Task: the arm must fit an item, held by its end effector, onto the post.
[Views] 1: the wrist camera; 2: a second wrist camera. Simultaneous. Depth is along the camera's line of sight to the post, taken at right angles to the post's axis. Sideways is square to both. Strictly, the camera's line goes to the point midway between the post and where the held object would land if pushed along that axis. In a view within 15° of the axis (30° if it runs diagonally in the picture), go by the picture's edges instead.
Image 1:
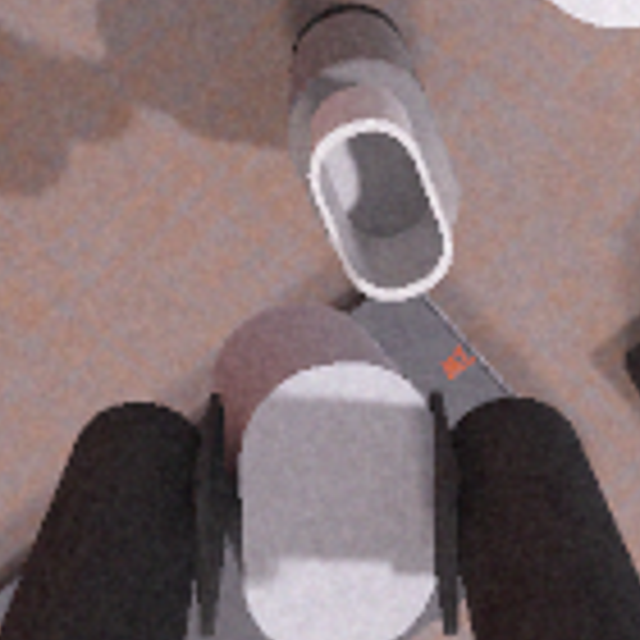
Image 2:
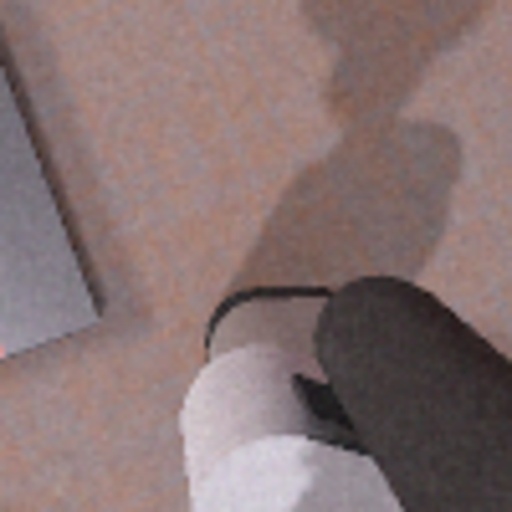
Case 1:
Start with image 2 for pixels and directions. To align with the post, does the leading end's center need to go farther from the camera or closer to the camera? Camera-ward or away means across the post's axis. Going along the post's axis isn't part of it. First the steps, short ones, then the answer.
Image 2: leading end at (299, 427), post at (354, 473)
Image 1: leading end at (297, 430), post at (381, 211)
Let g be the gap along the axis, d the offset away from image 2's camera, and s the offset to the right in image 2
s ≈ -3.4 mm
In image 2 it looks -7.2 mm out along the axis: 0.35 g + 0.94 d + 0.02 s = -7.2
In image 1 it looks 20.3 mm out along the axis: 0.29 g - 0.57 d - 0.77 s = 20.3
Solving: g = 26.6 mm, d = -17.5 mm
So: farther

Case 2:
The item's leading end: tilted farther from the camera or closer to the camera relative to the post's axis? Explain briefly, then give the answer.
Leading end at (299, 427)
10 mm back along its center line: (313, 474)
If it were straight, that would be at (311, 454)
The difference has a component of 19.6 px farther from the camera
At about 9.19 px/mm, that's 19.6 / 9.19 = 2.1 mm
Its back end leans asin(2.1 / 10) = 12° that way, so its leading end points closer to the camera
So: closer

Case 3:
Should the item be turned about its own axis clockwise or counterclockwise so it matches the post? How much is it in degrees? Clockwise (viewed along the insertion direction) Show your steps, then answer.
Across its leading end, its midline runs from (187, 393) to (408, 460)
Matched to the post, that would run from (179, 431) to (419, 423)
So it's rolled about 21° clockwise
So: counterclockwise, 21°
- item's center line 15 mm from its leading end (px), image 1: (329, 490)
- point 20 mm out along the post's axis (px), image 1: (391, 267)
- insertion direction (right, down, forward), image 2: [-0.02, -0.23, 0.97]
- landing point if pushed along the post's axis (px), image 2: (274, 369)
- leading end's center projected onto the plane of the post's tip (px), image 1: (301, 330)

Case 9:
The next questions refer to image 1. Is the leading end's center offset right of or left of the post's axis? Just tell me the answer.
left

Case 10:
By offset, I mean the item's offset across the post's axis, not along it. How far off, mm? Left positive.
10.4 mm
